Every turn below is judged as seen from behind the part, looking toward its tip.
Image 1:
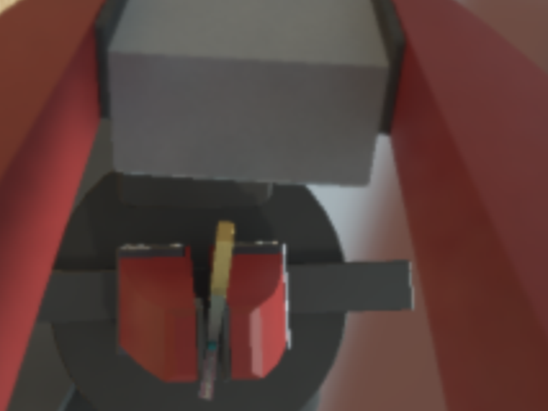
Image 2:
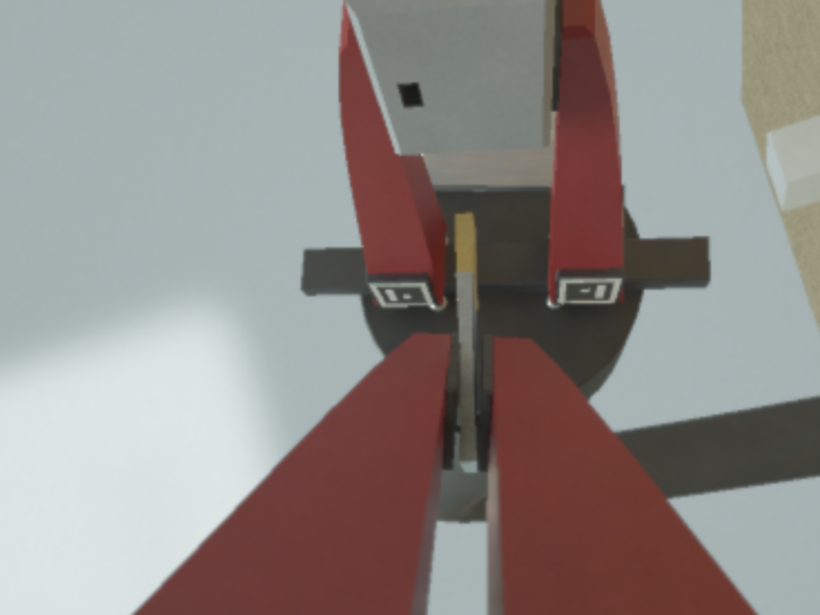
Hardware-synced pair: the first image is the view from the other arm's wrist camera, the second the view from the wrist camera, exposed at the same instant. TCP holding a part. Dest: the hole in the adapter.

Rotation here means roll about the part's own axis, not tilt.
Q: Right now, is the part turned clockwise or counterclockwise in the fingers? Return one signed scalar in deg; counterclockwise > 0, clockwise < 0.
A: +7
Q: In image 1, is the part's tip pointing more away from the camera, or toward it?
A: toward
